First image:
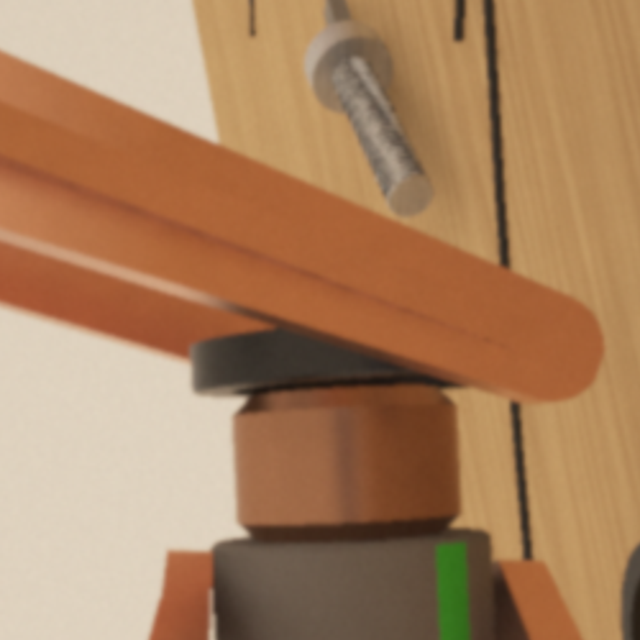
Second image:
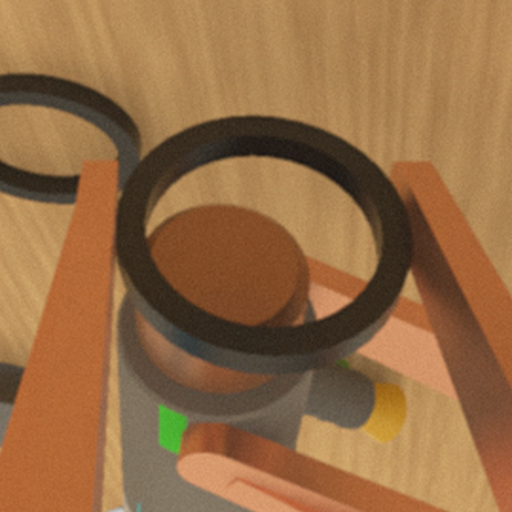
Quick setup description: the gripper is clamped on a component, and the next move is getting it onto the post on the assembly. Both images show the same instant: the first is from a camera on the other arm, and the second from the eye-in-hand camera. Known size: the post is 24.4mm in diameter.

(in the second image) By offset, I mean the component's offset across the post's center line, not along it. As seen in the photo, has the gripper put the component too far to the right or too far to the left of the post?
It has put it too far to the right.
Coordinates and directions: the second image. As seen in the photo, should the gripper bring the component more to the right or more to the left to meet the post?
It should bring it more to the left.
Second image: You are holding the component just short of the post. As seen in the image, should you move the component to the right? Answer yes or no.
No
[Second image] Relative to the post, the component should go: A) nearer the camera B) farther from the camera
A
